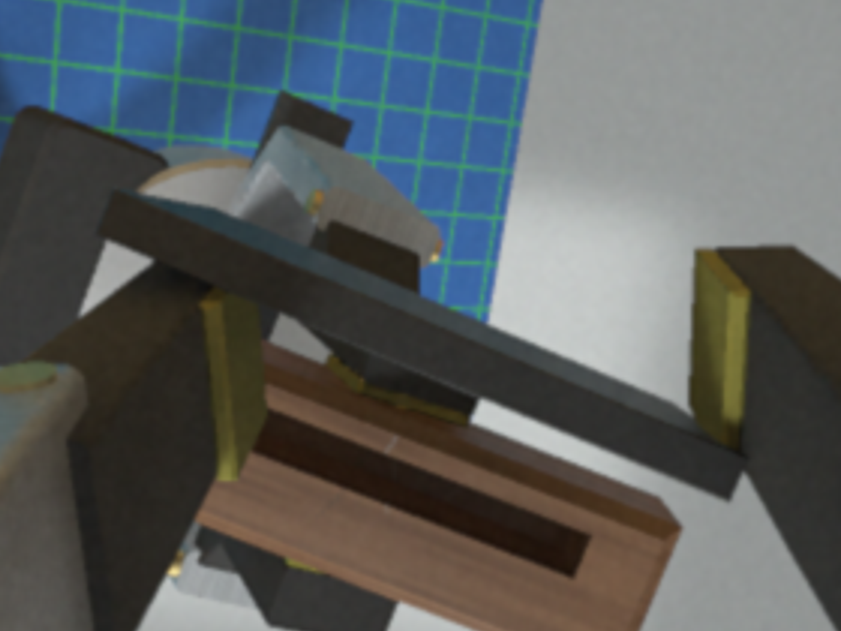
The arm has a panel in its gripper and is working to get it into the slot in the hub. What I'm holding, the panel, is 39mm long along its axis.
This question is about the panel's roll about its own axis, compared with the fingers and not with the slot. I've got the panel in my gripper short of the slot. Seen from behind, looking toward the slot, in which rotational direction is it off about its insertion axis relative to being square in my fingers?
Clockwise
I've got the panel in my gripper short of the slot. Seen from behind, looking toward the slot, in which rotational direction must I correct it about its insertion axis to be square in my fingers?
Counter-clockwise
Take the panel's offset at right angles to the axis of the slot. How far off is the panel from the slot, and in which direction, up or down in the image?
20 mm up
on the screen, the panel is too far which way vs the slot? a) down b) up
b
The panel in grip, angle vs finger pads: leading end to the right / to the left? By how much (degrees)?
0°
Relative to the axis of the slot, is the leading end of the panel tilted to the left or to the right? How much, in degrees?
0°
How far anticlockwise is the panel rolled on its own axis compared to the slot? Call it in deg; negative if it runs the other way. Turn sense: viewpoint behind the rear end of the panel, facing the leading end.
-1
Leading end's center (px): (437, 322)
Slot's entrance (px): (354, 467)
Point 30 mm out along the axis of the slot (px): (323, 521)
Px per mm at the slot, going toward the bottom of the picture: 7.5
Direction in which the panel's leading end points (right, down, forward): [0.01, -0.06, 1.00]
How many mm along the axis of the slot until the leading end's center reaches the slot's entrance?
Can't tell exactly when looking along the axis: probably 1 to 16 mm. A look from the side would help.
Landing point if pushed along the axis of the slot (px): (438, 320)
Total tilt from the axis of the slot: 0°
